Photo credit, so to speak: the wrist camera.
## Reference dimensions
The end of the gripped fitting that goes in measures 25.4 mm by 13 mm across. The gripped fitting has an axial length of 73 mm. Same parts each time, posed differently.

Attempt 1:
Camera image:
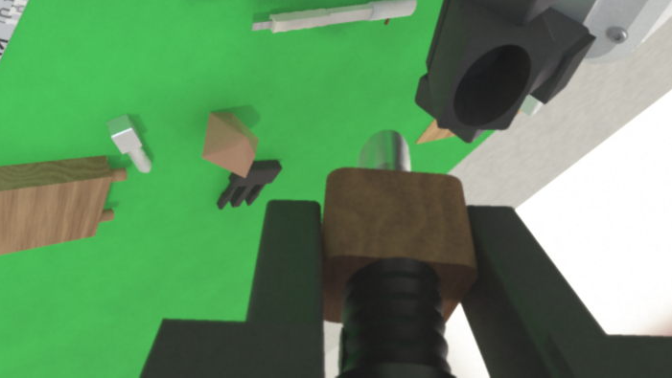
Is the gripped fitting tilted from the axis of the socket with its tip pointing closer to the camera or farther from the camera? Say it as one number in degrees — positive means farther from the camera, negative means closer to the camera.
5
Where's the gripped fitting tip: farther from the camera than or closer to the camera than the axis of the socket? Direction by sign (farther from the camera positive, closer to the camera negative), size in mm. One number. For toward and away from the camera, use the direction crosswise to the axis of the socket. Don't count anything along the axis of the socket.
16.5
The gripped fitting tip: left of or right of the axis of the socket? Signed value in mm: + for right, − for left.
-27.6
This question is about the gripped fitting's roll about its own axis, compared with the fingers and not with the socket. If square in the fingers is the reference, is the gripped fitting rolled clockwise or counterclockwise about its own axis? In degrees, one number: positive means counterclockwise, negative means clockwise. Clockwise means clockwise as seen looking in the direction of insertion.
-1
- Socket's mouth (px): (490, 89)
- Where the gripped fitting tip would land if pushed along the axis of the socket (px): (381, 148)

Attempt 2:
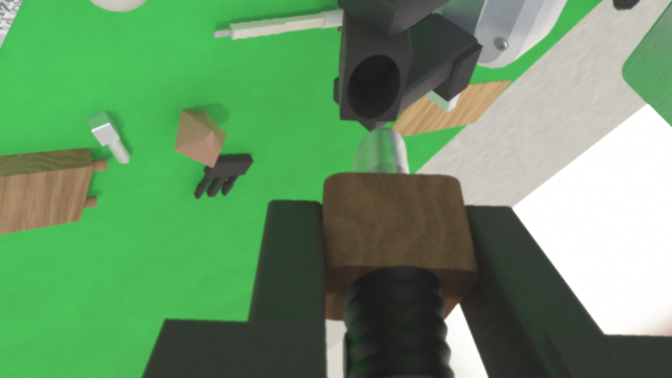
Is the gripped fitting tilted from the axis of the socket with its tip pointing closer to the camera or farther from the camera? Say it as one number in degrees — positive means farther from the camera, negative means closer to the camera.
0
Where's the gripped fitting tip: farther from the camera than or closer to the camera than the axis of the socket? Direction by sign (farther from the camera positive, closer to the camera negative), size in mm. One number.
0.0
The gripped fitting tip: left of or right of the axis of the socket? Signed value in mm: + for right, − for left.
0.0
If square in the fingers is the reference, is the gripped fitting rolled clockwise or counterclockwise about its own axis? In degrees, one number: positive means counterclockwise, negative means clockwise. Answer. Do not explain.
0
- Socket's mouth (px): (373, 89)
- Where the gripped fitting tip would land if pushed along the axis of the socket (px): (373, 89)

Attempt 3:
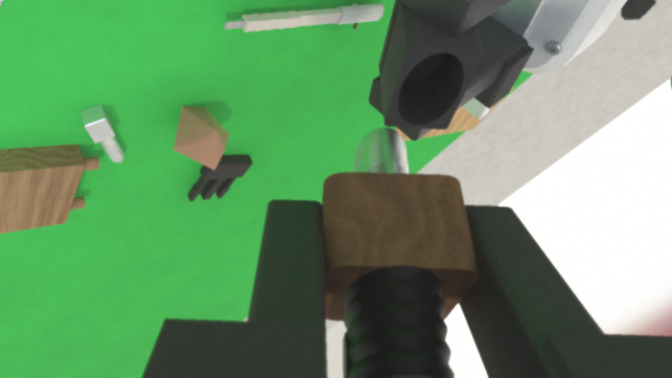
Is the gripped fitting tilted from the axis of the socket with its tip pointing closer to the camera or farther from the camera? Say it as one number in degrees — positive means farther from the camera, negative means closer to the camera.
0
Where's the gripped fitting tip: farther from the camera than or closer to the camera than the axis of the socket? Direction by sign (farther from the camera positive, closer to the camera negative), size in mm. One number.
9.2
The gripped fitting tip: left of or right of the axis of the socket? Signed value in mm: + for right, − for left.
-14.5
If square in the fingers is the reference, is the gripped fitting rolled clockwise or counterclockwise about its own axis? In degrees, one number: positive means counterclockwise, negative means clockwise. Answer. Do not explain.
0
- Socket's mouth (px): (429, 92)
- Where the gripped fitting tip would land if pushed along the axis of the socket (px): (376, 121)

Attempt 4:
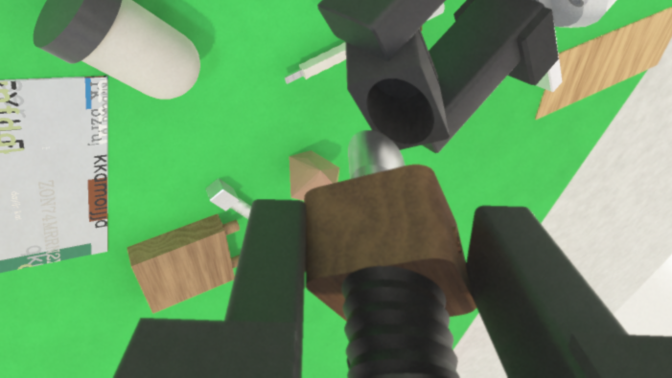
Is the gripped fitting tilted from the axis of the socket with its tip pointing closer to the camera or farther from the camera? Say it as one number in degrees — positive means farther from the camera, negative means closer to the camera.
1
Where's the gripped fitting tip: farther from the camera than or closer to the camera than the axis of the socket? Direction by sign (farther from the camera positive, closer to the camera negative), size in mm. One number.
9.7
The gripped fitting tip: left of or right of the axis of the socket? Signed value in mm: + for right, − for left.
-7.2
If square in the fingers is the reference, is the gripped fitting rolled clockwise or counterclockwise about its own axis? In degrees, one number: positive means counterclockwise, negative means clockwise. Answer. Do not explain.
25
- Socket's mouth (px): (401, 114)
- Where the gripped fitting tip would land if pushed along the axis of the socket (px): (375, 139)

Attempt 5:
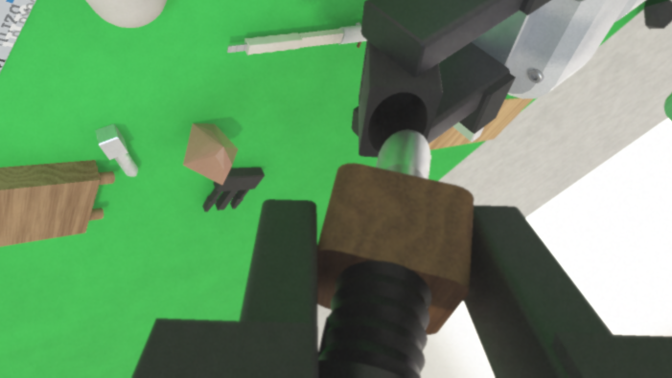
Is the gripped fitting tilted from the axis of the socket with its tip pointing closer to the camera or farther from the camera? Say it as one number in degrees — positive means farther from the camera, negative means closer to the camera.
2
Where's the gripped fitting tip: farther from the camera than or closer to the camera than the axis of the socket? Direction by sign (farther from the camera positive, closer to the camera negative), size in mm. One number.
2.6
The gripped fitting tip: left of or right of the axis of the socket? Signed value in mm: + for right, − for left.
1.2
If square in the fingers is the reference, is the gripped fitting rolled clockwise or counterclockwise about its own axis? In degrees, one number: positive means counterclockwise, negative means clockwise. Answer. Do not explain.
0
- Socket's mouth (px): (397, 126)
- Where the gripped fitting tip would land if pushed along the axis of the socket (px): (401, 132)

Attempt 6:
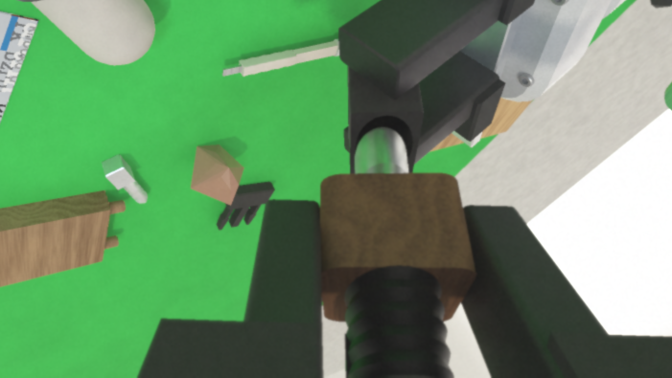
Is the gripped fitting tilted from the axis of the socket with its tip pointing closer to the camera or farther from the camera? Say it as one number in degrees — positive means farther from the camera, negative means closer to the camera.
0
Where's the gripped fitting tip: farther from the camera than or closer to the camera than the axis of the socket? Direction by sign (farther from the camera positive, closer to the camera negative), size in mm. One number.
-1.6
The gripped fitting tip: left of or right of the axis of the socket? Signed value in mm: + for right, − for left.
-1.2
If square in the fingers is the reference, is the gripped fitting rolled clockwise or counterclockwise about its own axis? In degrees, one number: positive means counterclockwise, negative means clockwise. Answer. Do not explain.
4
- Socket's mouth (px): (383, 147)
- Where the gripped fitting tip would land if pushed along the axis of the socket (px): (378, 144)

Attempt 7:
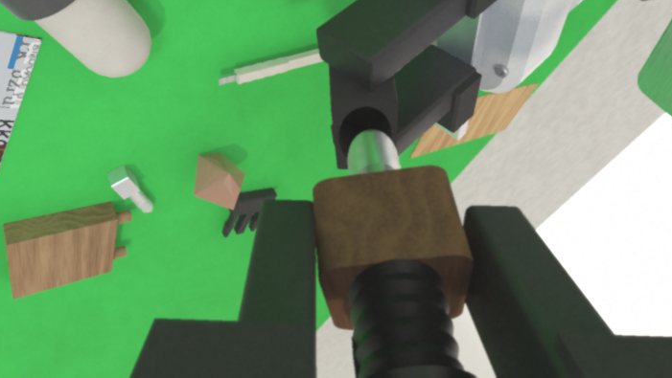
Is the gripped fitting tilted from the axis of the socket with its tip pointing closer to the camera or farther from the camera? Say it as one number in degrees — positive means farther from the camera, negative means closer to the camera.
2
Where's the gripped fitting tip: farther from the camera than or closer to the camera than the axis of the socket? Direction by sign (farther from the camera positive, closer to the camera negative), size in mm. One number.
-5.3
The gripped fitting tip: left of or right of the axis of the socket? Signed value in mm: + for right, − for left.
1.3
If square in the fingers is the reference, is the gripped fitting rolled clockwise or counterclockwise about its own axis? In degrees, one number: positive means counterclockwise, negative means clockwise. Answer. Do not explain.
10
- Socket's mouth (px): (365, 138)
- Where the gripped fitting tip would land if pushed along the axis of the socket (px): (368, 126)
